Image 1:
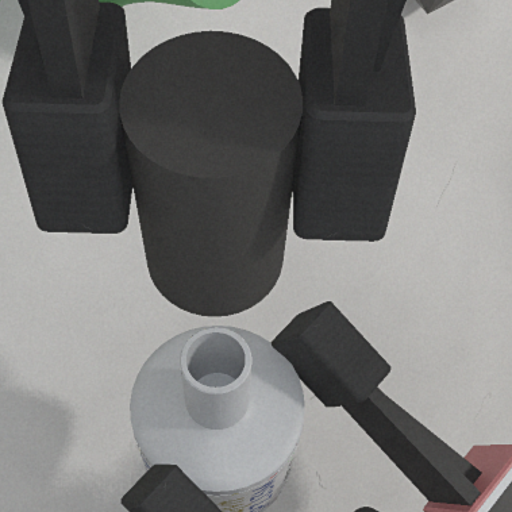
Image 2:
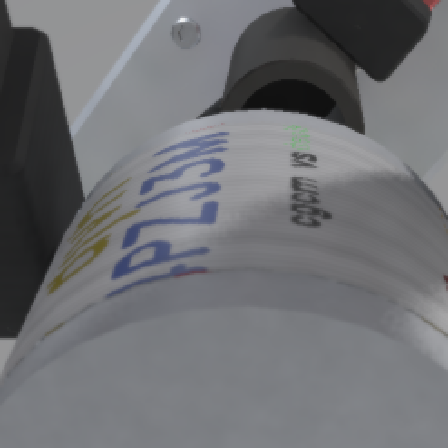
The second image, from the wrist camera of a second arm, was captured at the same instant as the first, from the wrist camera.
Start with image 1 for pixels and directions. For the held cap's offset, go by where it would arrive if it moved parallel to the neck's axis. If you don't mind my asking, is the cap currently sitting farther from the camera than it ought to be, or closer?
farther

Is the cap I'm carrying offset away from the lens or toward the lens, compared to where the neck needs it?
It's offset away from the lens.
